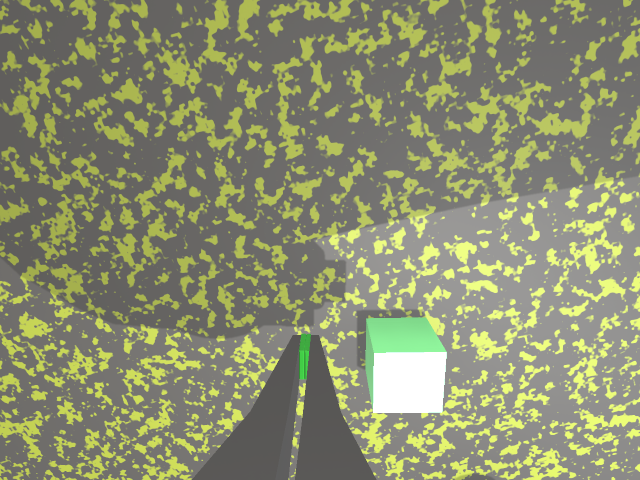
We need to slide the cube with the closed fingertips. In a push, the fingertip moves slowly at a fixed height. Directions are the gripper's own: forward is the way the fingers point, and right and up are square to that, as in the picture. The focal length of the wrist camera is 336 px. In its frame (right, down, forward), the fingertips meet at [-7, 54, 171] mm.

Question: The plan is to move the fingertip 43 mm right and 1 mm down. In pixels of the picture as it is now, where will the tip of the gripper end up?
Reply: [391, 349]

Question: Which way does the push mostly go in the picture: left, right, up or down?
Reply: right

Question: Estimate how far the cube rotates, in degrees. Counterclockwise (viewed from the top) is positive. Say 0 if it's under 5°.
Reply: -19

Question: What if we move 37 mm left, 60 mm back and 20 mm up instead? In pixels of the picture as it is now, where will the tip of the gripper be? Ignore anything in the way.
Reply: [180, 394]

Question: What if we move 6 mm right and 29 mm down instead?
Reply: [317, 395]

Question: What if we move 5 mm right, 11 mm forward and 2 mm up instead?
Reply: [316, 332]

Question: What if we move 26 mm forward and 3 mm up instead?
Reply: [308, 317]
